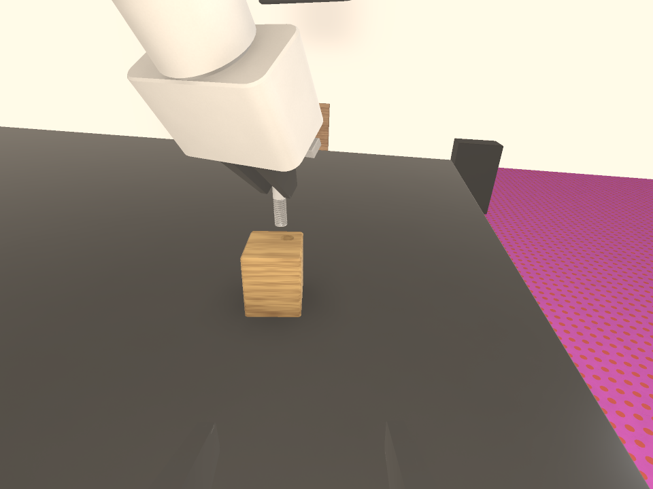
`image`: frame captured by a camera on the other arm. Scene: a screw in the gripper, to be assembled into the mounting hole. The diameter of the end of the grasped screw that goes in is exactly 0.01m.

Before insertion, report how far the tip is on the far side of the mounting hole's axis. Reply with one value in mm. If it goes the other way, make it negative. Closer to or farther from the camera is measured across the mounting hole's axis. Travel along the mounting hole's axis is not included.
7.5
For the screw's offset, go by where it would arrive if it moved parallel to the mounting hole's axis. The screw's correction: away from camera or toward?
Toward the camera.
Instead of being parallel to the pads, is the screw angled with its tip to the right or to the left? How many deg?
1° right
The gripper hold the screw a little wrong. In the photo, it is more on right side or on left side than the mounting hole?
Left side
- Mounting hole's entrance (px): (287, 237)
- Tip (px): (281, 224)
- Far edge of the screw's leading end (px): (281, 222)
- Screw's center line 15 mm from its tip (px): (280, 206)
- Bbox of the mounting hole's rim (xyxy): [280, 235, 294, 240]
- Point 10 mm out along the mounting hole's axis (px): (286, 226)
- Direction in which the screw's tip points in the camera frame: [-0.01, 0.89, 0.45]
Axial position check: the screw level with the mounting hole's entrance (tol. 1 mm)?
No
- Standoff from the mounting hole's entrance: 8.2 mm
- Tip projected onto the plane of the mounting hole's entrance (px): (281, 234)
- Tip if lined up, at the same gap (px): (286, 228)
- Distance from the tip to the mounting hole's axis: 8.7 mm
